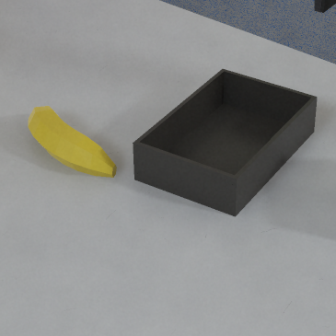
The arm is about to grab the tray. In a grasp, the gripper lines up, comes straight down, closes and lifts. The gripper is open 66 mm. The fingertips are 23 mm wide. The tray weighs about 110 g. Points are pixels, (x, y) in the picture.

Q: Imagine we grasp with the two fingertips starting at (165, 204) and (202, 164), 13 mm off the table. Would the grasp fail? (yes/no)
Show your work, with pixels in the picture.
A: Way in: clear.
The fingers overlap it by 26 mm from their tips.
Width at the pads: 4 mm
Once gripped, the pads press on it head-on.
Weight: about 110 g
Center of mass: (228, 142), 76 mm horizontally from the middle of where it's gripped
The pads can hold that.
Answer: no
